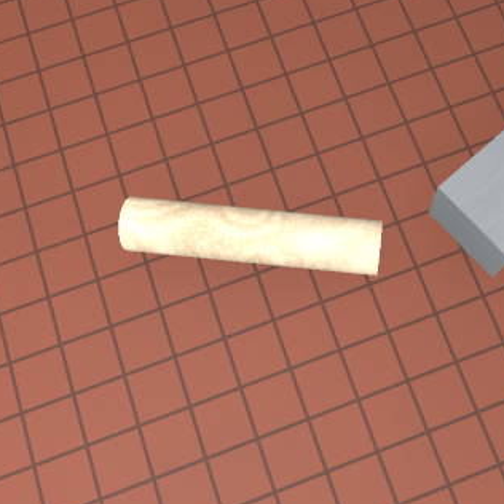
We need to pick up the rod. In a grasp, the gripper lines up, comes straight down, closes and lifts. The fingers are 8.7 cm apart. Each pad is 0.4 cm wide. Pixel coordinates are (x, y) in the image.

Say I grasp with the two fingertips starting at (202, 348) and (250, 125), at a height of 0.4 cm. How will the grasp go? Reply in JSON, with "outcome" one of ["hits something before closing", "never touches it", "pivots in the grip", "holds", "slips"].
{"outcome": "holds"}
